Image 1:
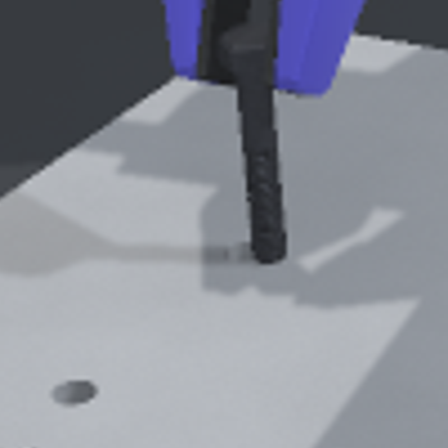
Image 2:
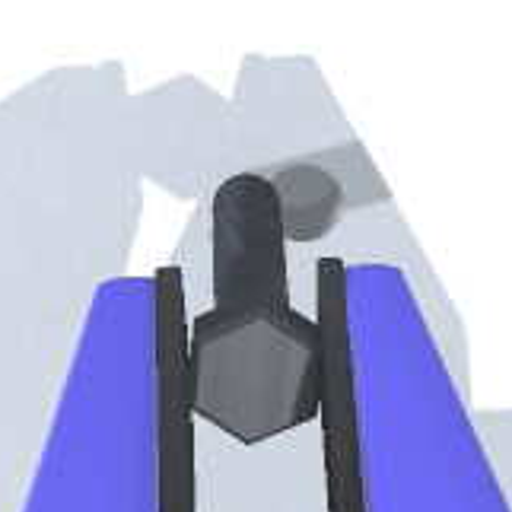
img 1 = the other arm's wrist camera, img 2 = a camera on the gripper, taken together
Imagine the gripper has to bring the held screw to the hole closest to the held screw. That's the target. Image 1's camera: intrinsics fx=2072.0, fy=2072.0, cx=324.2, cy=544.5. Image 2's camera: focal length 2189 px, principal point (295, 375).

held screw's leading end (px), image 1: (270, 256)
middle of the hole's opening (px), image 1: (244, 252)
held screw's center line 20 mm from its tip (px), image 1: (257, 123)
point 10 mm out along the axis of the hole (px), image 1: (237, 187)
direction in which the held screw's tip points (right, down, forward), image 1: [0.07, 0.80, 0.59]
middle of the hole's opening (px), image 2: (302, 203)
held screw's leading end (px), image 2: (246, 204)
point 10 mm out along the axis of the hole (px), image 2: (308, 249)
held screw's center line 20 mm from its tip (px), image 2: (251, 303)
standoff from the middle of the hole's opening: 0.01 cm
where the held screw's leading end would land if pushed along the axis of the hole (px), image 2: (246, 203)
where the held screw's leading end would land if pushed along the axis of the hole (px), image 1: (270, 257)

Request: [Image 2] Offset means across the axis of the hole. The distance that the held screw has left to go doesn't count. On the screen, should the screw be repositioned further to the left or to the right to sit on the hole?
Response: It should be repositioned further to the right.

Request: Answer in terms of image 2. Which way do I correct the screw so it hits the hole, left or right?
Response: right

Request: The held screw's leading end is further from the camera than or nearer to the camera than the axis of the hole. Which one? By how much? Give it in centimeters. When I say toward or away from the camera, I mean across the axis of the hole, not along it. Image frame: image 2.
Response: 0.04 cm nearer

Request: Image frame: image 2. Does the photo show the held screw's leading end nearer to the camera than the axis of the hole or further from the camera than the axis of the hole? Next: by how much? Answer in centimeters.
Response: 0.04 cm nearer
